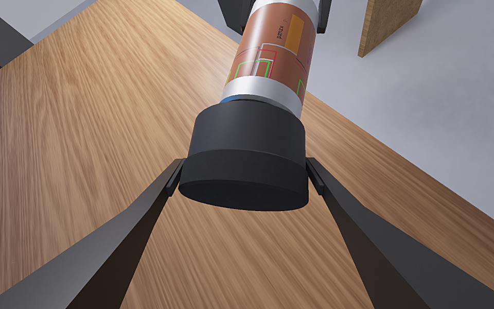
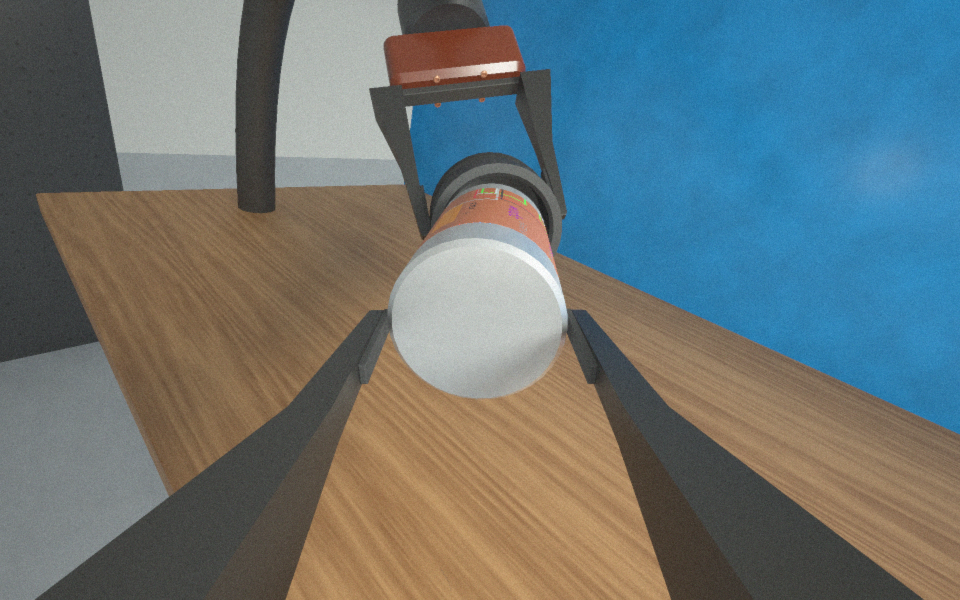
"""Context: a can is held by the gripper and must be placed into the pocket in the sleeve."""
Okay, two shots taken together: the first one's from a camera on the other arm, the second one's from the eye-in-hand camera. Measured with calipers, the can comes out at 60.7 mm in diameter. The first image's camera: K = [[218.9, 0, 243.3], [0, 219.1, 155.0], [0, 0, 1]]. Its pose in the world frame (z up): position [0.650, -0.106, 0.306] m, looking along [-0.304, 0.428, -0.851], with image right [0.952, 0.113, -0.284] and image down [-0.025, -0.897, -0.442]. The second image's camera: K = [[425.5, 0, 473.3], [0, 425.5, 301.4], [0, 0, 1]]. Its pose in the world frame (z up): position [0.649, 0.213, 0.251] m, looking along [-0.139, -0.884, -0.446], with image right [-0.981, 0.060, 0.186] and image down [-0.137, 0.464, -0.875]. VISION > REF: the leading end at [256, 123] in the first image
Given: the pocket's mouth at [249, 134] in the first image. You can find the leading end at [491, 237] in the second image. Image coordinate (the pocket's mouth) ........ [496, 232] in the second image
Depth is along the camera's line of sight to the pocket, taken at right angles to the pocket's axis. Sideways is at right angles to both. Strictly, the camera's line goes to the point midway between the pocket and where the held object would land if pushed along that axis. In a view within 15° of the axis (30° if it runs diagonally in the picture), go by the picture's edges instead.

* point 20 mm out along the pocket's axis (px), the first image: [251, 110]
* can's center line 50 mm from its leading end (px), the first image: [270, 71]
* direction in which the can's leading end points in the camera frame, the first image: [-0.25, 0.90, -0.35]
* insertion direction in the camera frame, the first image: [-0.10, 0.92, -0.38]
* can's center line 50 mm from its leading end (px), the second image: [486, 268]
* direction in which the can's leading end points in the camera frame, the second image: [0.09, -0.41, 0.91]
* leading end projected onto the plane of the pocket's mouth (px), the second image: [489, 233]
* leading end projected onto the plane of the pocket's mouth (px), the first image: [255, 134]

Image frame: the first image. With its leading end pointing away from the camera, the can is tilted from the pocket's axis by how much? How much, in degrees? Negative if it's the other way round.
1

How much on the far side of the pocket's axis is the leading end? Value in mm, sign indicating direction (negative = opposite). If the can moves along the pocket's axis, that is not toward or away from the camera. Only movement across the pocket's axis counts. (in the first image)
0.2

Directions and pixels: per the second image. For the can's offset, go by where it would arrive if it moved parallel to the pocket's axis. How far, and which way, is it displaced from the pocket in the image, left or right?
4.2 mm left
